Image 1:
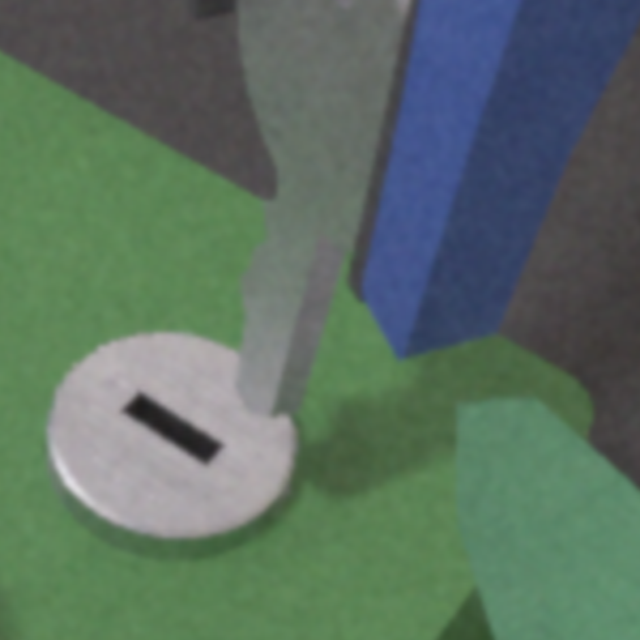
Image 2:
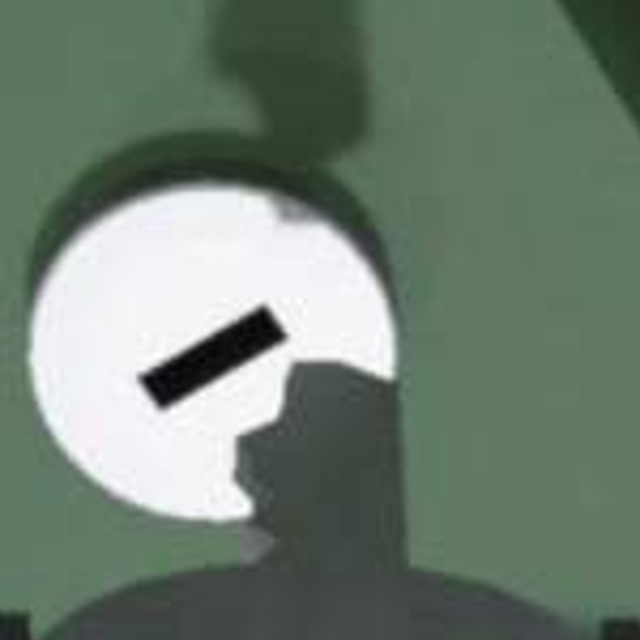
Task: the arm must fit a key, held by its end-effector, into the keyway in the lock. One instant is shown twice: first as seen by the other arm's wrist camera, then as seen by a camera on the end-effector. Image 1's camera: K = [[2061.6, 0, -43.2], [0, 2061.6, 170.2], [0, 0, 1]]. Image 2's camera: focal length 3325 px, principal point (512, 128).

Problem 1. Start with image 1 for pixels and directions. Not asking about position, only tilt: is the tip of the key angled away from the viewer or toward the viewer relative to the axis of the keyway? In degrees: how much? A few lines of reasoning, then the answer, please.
Tip at (256, 395)
30 mm back along its center line: (325, 128)
If it were straight, that would be at (309, 130)
The difference has a component of 4.0 px away from the viewer
At about 10.7 px/mm, that's 4.0 / 10.7 = 0.4 mm
Its rear end leans asin(0.4 / 30) = 1° that way, so its tip points toward the viewer
Answer: Toward, 1°
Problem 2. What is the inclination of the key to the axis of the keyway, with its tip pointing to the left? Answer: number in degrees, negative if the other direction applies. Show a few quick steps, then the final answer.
Tip at (256, 395)
30 mm back along its center line: (325, 128)
If it were straight, that would be at (309, 130)
The difference has a component of 15.2 px to the right
At about 15.16 px/mm, that's 15.2 / 15.16 = 1.0 mm
Its rear end leans asin(1.0 / 30) = 2° that way, so its tip points to the left
Answer: 2
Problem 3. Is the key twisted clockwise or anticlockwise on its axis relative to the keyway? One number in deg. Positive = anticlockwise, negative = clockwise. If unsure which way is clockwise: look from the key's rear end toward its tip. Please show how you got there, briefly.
Across its tip, its midline runs from (241, 399) to (271, 391)
Matched to the keyway, that would run from (247, 405) to (265, 385)
So it's rolled about 33° clockwise
Answer: -33
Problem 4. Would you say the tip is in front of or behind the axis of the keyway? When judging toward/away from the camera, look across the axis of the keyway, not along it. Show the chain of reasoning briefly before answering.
Image 1: tip at (256, 395), keyway at (172, 428)
Image 2: tip at (315, 379), keyway at (212, 357)
Let g be the gap along the axis, d the offset away from image 1's camera, and s the offset to the right in image 1
s ≈ 6.1 mm
In image 1 it looks 3.6 mm out along the axis: 0.58 g + 0.81 d - 0.02 s = 3.6
In image 2 it looks 0.7 mm out along the axis: 0.42 g - 0.4 d - 0.81 s = 0.7
Solving: g = 10.6 mm, d = -3.0 mm
Answer: In front
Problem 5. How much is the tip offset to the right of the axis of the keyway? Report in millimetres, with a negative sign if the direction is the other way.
6.1
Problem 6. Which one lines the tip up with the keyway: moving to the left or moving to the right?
Left
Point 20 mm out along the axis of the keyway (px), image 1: (195, 274)
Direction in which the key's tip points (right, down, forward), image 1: [-0.05, 0.67, 0.74]
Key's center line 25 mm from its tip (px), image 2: (314, 599)
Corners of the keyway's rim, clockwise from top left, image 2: (131, 376), (266, 299), (293, 338), (160, 415)
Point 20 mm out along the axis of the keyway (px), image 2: (197, 527)
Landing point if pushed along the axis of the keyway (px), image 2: (317, 297)
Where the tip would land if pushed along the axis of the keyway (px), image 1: (240, 471)
